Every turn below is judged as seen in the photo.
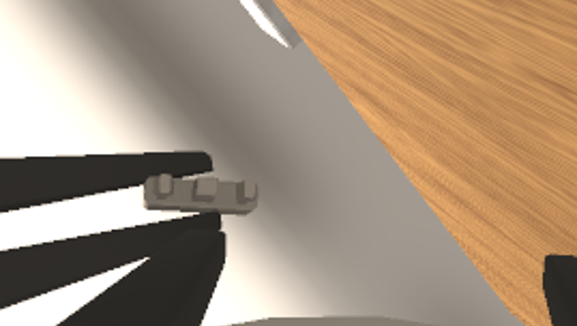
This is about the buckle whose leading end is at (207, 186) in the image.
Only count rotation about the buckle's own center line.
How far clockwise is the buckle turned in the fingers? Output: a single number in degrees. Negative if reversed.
13
